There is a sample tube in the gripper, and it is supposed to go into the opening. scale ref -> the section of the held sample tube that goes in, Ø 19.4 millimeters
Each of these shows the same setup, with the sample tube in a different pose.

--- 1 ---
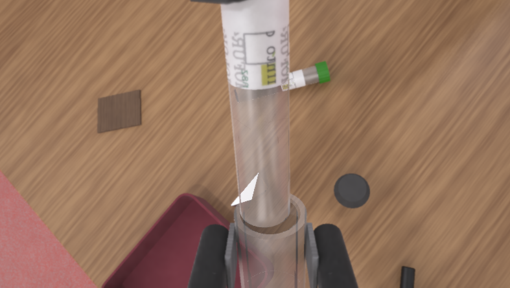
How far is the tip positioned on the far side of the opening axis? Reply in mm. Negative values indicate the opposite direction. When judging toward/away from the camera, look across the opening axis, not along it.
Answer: 0.5
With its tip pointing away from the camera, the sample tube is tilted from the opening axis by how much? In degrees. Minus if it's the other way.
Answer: 0
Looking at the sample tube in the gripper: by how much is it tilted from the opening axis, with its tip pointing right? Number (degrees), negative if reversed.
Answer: 0

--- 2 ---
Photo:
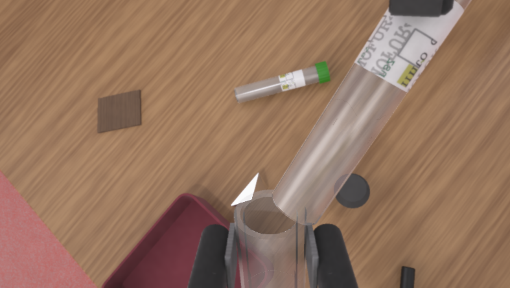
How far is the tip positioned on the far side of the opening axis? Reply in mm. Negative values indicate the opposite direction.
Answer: -4.5
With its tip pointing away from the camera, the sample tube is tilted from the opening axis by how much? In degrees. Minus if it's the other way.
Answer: -13
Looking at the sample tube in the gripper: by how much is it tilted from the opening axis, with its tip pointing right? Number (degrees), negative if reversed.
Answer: -31
